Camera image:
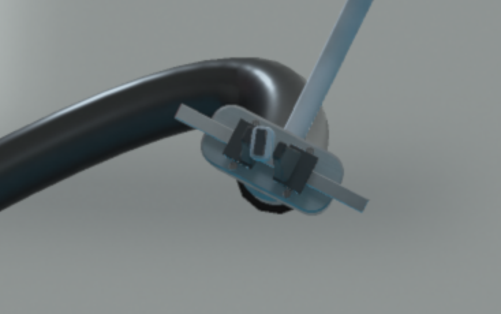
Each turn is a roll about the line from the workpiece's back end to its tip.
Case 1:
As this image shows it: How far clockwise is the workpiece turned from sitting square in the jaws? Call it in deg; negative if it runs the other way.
-20

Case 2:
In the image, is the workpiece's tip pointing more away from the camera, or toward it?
Toward
